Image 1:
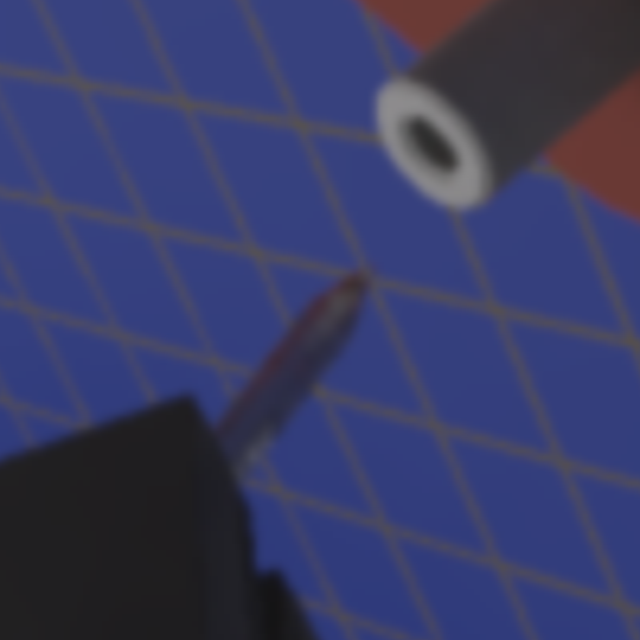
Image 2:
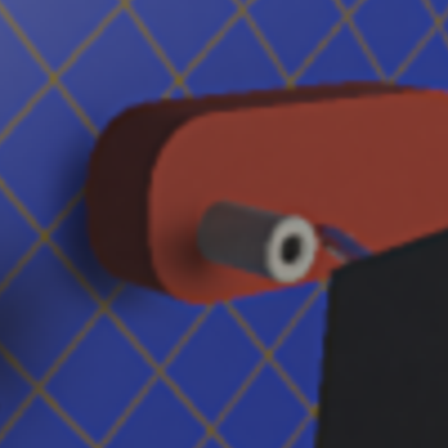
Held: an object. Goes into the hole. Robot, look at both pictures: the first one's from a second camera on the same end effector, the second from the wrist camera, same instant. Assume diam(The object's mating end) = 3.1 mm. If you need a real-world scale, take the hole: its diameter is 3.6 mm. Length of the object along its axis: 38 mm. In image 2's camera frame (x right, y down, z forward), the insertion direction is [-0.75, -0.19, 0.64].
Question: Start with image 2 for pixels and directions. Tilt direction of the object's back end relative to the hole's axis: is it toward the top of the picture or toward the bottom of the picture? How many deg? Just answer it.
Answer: 13.0° down

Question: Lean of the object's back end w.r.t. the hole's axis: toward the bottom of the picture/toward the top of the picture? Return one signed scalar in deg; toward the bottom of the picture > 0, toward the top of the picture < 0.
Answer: 13.0

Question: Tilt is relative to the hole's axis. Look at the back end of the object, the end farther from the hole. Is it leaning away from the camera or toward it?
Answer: Toward it

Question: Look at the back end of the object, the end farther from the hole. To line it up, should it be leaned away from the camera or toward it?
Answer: Away

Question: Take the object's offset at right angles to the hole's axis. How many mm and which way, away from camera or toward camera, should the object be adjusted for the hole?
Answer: 2.8 mm away from the camera.

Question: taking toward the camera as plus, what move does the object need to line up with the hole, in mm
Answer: -2.8 mm
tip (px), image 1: (370, 267)
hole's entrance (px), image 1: (429, 149)
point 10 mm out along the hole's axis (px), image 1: (299, 258)
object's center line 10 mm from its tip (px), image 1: (280, 385)
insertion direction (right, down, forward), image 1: [0.71, -0.61, 0.36]
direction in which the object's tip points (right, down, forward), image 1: [0.51, -0.66, 0.55]
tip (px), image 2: (313, 224)
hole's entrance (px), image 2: (292, 250)
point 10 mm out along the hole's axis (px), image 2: (349, 266)
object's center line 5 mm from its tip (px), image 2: (334, 239)
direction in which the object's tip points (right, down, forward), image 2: [-0.56, -0.38, 0.74]
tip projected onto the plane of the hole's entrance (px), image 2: (284, 217)
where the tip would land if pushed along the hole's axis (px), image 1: (436, 211)
